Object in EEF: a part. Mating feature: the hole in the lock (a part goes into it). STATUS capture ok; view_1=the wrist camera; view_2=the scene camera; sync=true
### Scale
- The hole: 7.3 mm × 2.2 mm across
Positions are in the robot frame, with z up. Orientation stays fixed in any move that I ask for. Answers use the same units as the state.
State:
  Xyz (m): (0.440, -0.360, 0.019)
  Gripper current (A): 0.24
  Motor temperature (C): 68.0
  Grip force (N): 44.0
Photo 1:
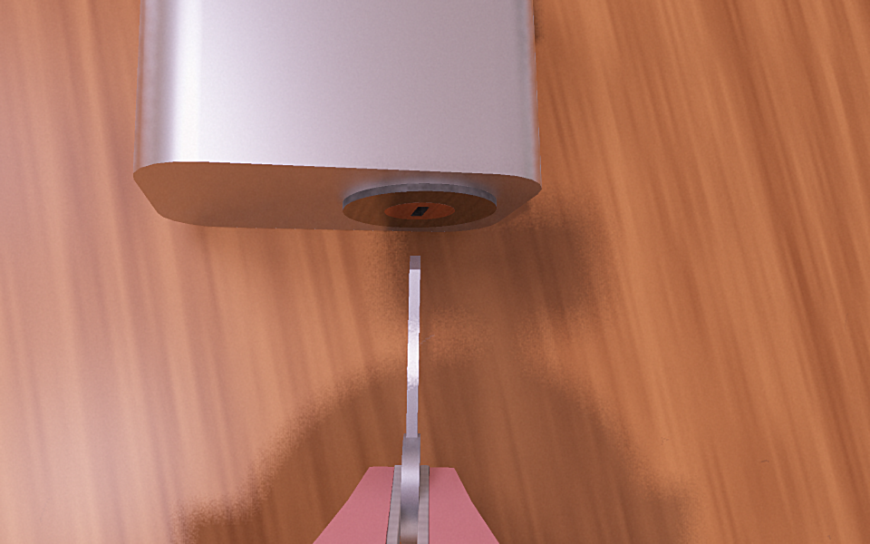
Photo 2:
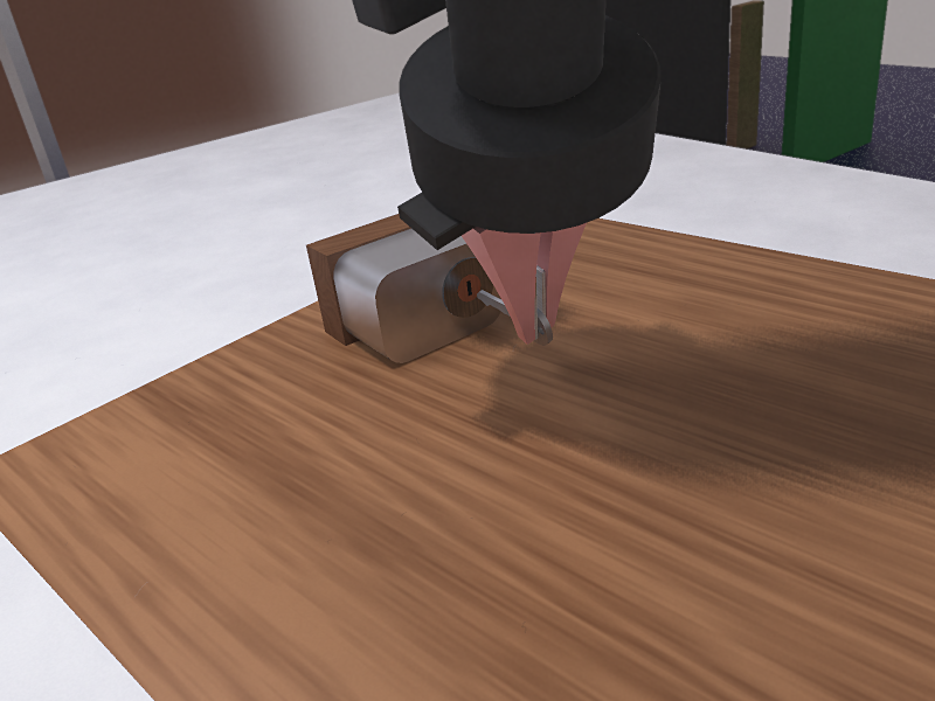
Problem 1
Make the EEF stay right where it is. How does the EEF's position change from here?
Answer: (0.000, 0.000, 0.000)
